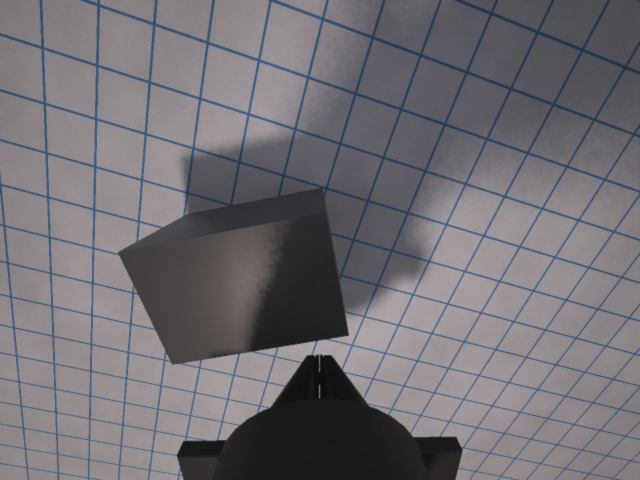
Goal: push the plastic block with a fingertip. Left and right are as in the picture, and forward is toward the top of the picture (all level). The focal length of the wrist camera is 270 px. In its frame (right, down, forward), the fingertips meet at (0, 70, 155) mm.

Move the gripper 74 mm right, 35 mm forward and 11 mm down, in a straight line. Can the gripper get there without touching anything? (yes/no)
yes

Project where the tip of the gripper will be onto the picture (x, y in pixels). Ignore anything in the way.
(449, 297)

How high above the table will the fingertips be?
30 mm

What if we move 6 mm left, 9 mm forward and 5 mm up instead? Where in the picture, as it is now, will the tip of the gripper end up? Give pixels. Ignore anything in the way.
(308, 357)

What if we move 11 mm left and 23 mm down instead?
(302, 335)

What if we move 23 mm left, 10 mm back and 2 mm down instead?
(279, 373)
